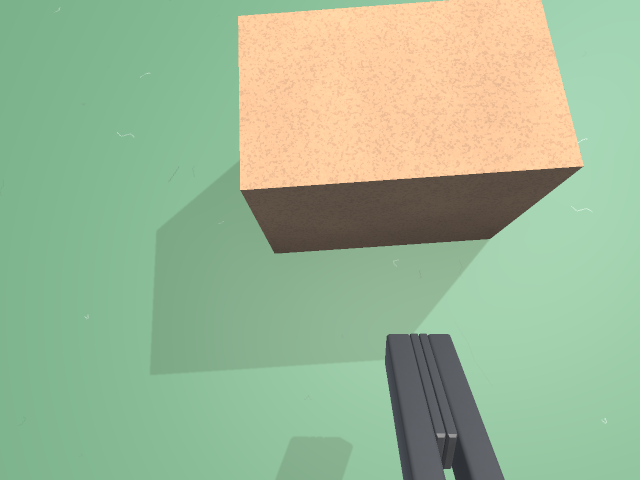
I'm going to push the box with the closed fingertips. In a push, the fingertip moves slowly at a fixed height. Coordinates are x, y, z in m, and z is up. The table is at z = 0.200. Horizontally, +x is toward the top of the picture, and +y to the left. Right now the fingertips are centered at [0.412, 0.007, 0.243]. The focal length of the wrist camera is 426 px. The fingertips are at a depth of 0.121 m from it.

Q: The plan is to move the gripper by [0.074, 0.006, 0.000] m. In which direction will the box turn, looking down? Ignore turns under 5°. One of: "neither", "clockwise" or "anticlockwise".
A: neither
